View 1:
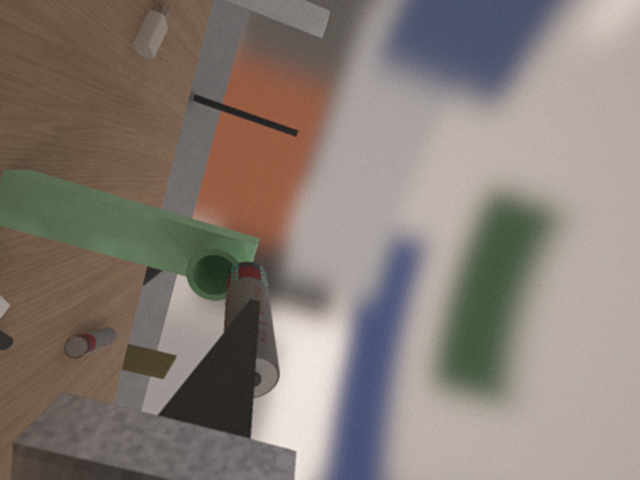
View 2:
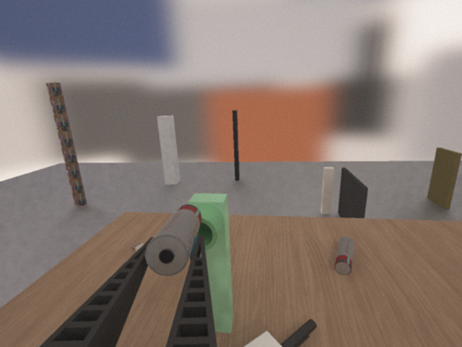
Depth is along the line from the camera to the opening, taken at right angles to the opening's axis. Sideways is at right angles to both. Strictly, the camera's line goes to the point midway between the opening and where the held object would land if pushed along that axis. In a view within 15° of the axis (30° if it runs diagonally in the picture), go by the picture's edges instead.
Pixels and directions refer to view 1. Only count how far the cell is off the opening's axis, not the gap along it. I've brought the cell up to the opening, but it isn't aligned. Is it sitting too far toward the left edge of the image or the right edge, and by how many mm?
The right edge, 16 mm
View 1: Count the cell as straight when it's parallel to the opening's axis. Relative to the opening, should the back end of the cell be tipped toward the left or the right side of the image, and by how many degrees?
Toward the left side, 13.4 degrees
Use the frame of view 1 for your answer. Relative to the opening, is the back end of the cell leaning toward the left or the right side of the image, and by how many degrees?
Toward the right side, 13.4 degrees
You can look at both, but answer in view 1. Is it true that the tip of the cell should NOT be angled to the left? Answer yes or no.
yes
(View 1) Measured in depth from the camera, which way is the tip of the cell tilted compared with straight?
Toward the camera
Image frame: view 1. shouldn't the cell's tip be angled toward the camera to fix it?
no
